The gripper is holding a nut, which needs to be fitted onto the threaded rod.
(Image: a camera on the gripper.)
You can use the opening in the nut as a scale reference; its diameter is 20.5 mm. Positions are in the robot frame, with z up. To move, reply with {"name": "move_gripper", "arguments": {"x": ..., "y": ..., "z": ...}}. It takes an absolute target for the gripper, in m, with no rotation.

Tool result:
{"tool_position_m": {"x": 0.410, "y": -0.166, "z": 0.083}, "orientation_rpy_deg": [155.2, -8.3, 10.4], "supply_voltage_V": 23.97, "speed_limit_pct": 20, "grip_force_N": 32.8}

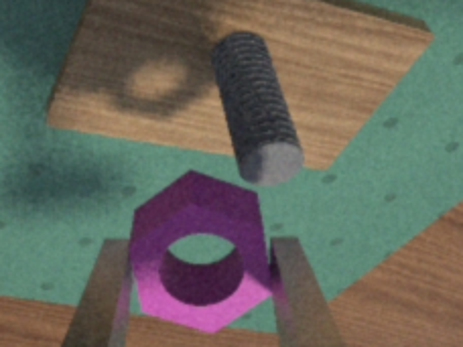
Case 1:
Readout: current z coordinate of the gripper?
0.083

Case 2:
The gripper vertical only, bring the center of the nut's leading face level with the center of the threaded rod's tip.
{"name": "move_gripper", "arguments": {"x": 0.410, "y": -0.166, "z": 0.067}}
